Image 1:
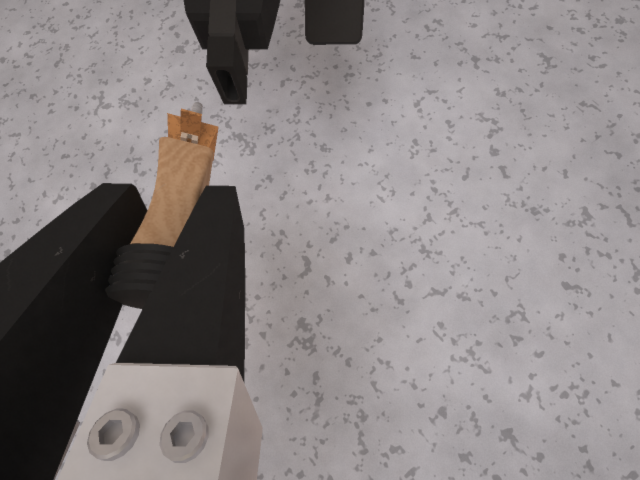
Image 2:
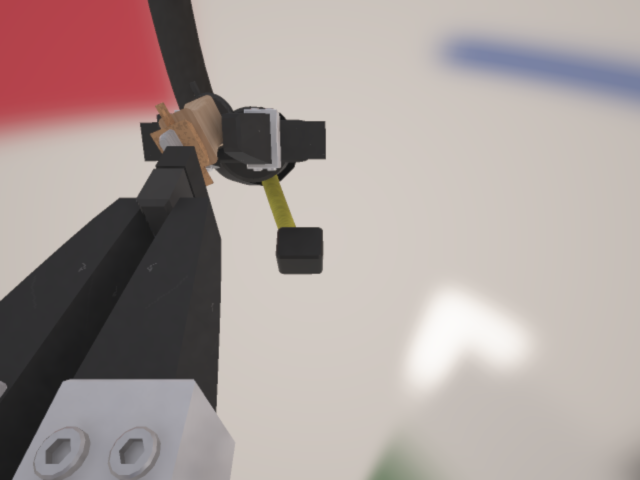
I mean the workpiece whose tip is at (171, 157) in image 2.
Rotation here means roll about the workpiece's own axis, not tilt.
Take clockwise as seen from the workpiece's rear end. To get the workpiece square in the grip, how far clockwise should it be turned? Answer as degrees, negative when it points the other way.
-20.3
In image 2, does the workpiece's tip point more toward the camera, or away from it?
toward
